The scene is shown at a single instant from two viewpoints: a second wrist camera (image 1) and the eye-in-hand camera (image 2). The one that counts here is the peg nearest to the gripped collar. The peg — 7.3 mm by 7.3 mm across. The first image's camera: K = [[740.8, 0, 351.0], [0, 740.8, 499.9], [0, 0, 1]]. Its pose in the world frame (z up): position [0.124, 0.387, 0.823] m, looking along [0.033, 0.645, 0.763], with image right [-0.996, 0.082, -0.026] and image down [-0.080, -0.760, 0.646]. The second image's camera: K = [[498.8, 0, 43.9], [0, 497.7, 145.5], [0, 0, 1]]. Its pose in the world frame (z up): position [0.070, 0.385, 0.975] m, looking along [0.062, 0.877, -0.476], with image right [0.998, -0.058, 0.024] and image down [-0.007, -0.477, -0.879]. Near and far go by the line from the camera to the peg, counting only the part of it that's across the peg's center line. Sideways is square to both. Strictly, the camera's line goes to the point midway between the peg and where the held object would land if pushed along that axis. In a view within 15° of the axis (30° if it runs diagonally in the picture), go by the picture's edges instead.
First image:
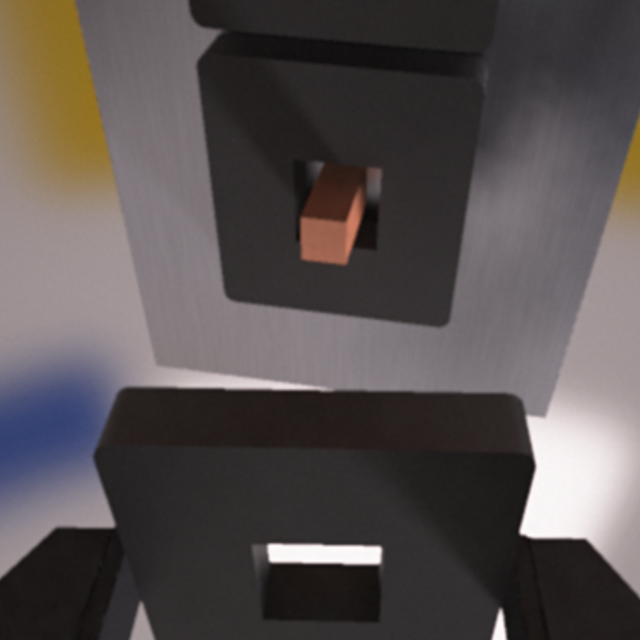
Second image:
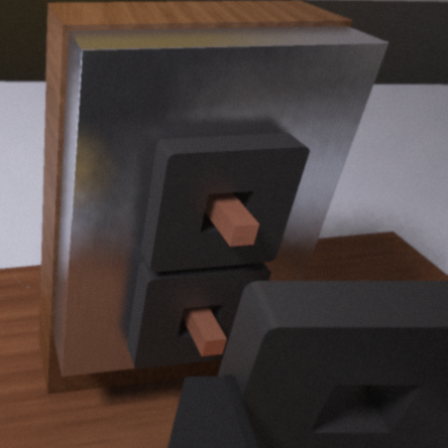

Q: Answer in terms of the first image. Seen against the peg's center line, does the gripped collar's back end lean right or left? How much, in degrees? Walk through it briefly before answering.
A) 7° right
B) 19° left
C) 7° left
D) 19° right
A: Leading end at (323, 525)
10 mm back along its center line: (319, 590)
If it were straight, that would be at (307, 591)
The difference has a component of 10.9 px right
At about 8.53 px/mm, that's 10.9 / 8.53 = 1.3 mm
Its back end leans asin(1.3 / 10) = 7° that way, so its leading end points left
Answer: A
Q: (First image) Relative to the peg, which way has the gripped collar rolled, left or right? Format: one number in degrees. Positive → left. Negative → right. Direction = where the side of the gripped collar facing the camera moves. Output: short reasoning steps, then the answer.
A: Across its leading end, its midline runs from (151, 522) to (496, 529)
Matched to the peg, that would run from (150, 519) to (495, 532)
So it's rolled about 2° left
Answer: 2
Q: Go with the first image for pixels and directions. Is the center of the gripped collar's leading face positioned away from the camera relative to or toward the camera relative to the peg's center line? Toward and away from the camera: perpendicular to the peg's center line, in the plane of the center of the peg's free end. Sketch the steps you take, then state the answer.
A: The first image: leading end at (323, 525), peg at (323, 241)
The second image: leading end at (336, 361), peg at (244, 235)
Let g be the gap along the axis, d the offset away from the first image's camera, and s the offset to the right in the first image
s ≈ 11.7 mm
In the first image it looks 31.5 mm out along the axis: 0.54 g + 0.84 d - 0.07 s = 31.5
In the second image it looks 27.5 mm out along the axis: 0.75 g - 0.39 d - 0.53 s = 27.5
Solving: g = 48.7 mm, d = 7.2 mm
Answer: Away
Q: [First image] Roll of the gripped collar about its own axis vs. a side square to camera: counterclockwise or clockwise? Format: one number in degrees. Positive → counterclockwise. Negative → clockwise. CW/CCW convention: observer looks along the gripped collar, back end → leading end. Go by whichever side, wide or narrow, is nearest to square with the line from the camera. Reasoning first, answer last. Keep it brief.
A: Across its leading end, its midline runs from (151, 522) to (496, 529)
Square to the camera, that would run from (149, 514) to (494, 537)
So it's rolled about 4° counterclockwise
Answer: 4
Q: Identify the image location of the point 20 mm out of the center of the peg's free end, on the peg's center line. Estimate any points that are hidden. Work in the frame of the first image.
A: (296, 315)
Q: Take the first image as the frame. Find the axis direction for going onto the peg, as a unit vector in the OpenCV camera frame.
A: [0.17, -0.75, 0.64]
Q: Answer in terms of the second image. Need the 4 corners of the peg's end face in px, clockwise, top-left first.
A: (235, 226), (259, 224), (253, 244), (230, 246)
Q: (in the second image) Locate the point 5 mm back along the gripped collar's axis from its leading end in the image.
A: (350, 386)
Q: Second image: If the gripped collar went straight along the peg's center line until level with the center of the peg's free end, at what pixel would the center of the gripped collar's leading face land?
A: (219, 209)
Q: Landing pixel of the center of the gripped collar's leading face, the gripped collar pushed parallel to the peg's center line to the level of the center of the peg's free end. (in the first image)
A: (380, 301)
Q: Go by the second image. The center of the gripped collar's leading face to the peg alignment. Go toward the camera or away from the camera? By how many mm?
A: Away, 13.7 mm
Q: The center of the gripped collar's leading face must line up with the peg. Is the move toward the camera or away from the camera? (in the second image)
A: Away
